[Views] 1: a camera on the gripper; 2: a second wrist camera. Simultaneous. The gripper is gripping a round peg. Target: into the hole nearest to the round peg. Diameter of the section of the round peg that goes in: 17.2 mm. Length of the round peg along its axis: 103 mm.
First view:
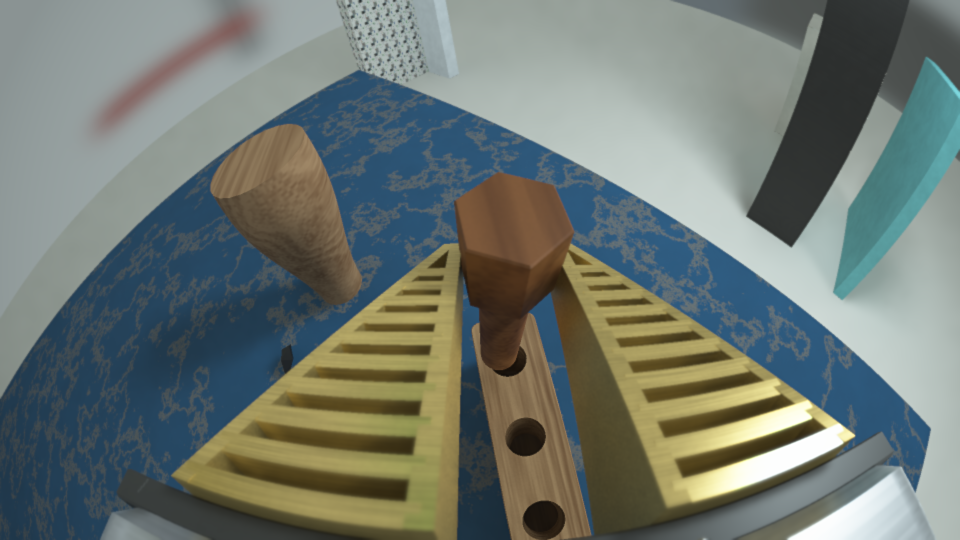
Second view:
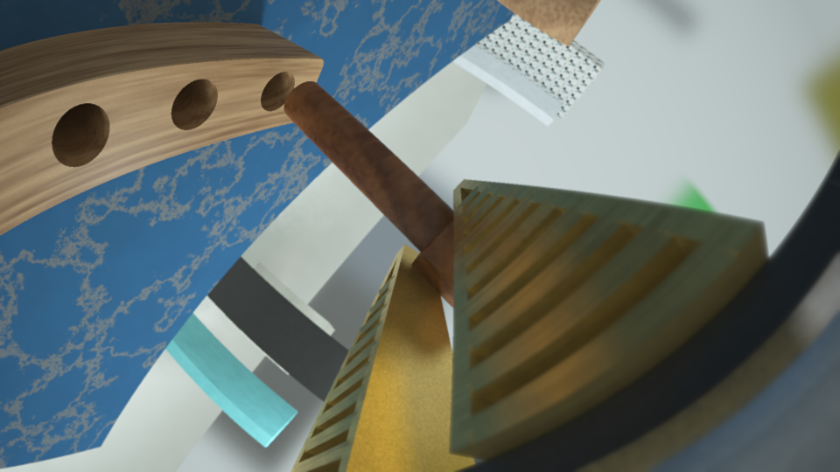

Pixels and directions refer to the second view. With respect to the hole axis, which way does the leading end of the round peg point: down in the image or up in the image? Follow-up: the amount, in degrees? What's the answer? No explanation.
8° up
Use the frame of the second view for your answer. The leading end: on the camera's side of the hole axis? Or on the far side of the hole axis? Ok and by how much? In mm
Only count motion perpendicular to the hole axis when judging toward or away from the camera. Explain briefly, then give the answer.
The second view: leading end at (302, 99), hole at (278, 91)
The first view: leading end at (498, 352), hole at (508, 359)
Let g be the gap along the axis, d the offset away from the second view's camera, and s the offset downward in the second view
s ≈ -2.7 mm
In the second view it looks 9.7 mm out along the axis: 0.79 g + 0.62 d + 0.01 s = 9.7
In the first view it looks 3.8 mm out along the axis: 0.37 g + 0.85 d - 0.36 s = 3.8
Solving: g = 14.7 mm, d = -3.1 mm
Answer: 3.1 mm to the camera's side
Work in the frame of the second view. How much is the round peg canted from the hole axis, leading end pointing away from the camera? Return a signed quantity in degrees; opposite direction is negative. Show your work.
If it were straight, the round peg would be seen about 56° from end-on
It's seen about 53° from end-on
Its tail end leans 56 - 53 = 3° towards the camera, so its leading end points away from the camera
Answer: +3
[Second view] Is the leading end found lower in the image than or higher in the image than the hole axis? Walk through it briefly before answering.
Leading end at (302, 99), hole at (278, 91)
Gap along the axis ≈ 14.9 mm
Pushed straight in, it lands at (278, 83)
Its miss has a component of 6.6 px up in the image
Scale that way ≈ 2.42 px/mm
Offset = 6.6 / 2.42 = 2.7 mm
Answer: higher
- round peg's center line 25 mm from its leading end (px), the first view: (500, 334)
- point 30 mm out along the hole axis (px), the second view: (328, 125)
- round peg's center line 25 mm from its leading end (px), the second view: (341, 137)
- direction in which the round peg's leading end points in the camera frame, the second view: [-0.70, -0.70, 0.12]
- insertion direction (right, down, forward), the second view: [-0.80, -0.60, 0.07]
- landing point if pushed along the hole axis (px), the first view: (501, 363)
